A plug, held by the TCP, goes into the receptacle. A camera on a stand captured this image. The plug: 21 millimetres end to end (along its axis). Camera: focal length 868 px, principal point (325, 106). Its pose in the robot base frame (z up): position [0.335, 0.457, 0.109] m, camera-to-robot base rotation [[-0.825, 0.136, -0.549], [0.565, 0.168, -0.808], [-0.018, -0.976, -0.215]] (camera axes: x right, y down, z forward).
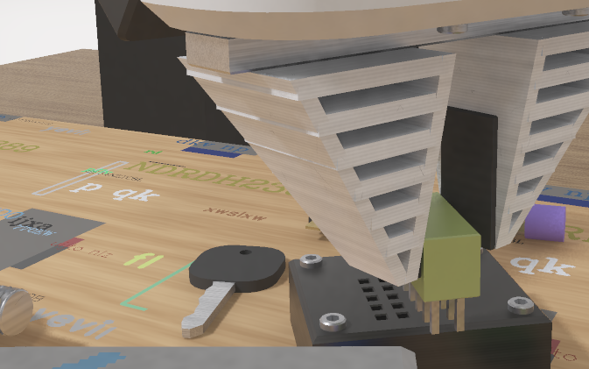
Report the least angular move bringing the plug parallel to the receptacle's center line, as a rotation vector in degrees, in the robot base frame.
[0, 0, 0]
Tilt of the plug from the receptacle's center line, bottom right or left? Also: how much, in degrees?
Right, 0.4°
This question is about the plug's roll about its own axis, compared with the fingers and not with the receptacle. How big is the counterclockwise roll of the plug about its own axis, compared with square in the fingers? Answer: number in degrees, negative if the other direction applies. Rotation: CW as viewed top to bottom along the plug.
-29.5
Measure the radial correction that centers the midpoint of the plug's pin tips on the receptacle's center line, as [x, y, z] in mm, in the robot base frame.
[-9.2, -28.0, 0.0]
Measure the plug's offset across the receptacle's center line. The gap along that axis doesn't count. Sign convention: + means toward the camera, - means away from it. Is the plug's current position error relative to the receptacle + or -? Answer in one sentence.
The error is +.
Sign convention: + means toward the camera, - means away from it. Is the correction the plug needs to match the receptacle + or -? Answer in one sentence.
The correction is -.
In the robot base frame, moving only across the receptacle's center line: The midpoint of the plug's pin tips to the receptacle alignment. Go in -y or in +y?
-y
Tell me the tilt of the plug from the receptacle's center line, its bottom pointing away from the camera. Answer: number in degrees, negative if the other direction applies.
+0.1
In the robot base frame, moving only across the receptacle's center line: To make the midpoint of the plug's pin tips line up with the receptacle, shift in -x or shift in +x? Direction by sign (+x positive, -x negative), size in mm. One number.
-9.2
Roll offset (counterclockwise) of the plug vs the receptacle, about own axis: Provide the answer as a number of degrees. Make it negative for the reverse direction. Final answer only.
+1.4
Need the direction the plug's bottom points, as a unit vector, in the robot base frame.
[-0.01, 0.00, -1.00]
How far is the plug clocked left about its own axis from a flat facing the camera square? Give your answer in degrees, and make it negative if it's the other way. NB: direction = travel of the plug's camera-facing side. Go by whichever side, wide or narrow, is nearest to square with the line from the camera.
-17.0
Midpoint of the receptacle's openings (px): (383, 297)
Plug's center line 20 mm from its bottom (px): (431, 216)
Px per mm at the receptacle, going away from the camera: 1.8
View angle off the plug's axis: 64.4°
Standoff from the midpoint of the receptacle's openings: 10.5 mm
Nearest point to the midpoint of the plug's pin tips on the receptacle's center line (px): (382, 256)
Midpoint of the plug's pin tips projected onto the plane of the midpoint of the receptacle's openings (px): (431, 354)
